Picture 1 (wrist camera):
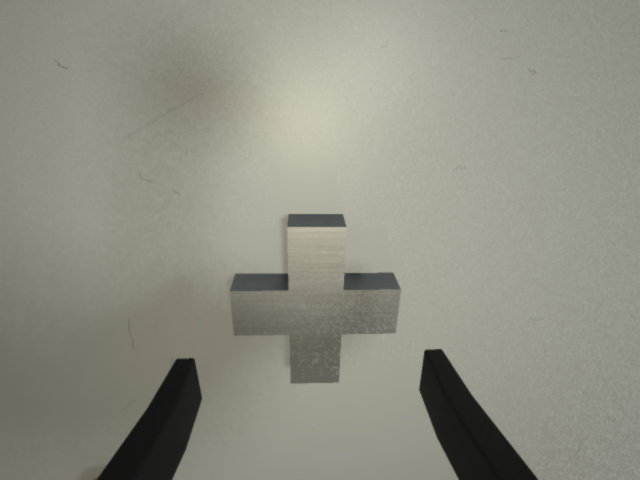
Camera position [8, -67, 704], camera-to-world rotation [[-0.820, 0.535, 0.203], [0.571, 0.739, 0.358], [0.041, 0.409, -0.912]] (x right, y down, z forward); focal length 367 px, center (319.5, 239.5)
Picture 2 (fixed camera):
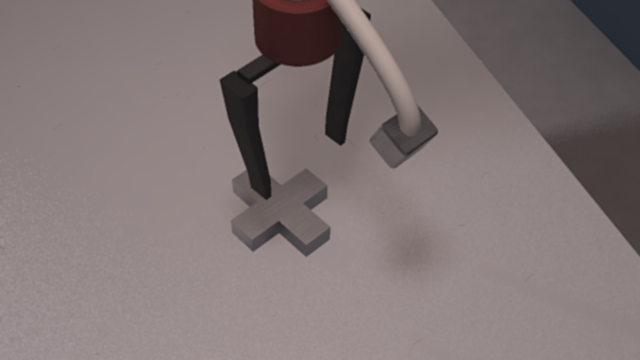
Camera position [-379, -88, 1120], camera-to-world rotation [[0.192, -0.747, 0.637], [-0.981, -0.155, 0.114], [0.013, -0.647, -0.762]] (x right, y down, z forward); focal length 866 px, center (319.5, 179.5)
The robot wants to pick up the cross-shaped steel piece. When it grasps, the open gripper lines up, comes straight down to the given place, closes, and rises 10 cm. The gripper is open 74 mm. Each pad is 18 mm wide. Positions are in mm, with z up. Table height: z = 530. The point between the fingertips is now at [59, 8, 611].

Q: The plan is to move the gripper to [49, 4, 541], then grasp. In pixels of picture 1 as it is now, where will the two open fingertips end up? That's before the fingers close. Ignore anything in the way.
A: [244, 257] and [394, 253]

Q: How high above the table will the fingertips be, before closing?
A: 11 mm

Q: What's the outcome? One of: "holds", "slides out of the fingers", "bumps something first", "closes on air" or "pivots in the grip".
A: holds
